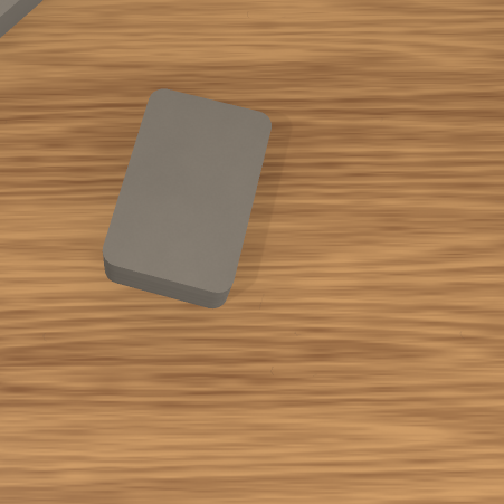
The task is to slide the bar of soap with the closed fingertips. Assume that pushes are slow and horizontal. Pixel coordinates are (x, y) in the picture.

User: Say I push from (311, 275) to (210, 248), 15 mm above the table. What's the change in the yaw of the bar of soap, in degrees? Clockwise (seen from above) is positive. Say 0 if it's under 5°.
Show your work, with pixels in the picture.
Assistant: In the picture, it goes mostly left.
The center of mass is at (187, 197). Projected to the push's height, it's at (188, 193).
The push's line passes below the center of mass.
Pushing left, below the center of mass, turns it clockwise.
Answer: 28
